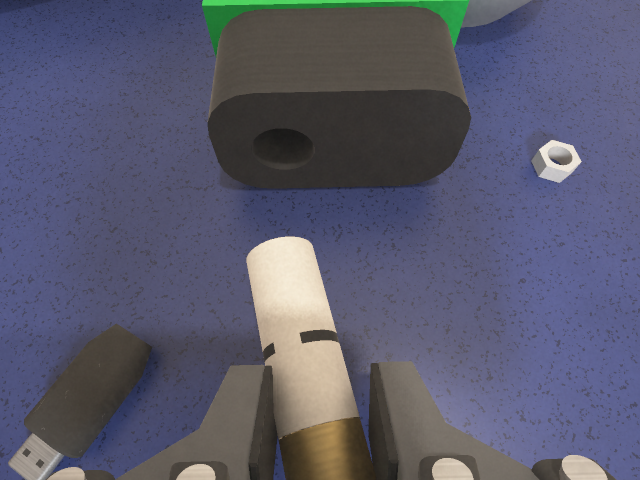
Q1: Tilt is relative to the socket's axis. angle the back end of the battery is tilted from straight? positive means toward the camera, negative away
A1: +3.9°

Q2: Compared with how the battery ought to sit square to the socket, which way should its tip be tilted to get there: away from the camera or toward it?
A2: Toward it

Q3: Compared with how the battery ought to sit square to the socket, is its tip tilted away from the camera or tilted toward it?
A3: Away from the camera

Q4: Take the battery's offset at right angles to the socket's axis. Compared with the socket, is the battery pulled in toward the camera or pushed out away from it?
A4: Pushed out

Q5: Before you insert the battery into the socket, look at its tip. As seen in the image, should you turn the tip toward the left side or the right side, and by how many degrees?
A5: The right side, 12.4 degrees
